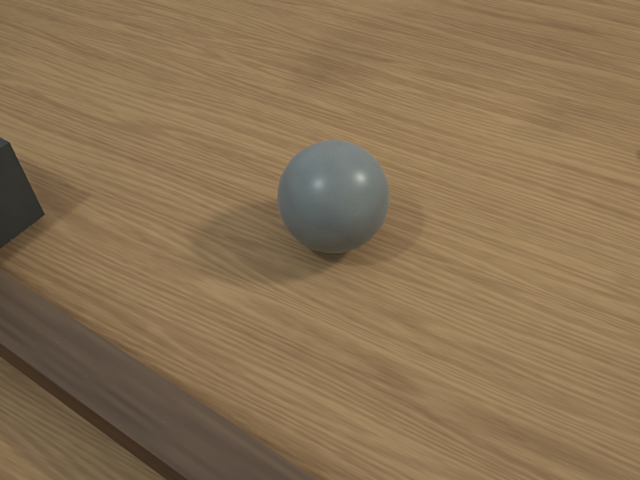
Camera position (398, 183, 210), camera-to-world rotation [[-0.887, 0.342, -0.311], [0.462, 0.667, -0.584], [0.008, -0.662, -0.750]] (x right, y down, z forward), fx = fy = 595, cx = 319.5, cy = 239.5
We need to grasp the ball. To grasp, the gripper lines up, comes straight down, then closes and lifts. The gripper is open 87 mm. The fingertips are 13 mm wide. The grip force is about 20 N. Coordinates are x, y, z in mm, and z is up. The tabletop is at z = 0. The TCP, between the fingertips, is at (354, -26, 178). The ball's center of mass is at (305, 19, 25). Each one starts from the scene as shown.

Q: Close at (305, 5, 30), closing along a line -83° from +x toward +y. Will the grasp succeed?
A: Yes.

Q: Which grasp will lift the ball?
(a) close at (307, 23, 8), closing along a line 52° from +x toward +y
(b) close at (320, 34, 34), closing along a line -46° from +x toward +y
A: (a)

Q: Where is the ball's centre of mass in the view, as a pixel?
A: (333, 197)
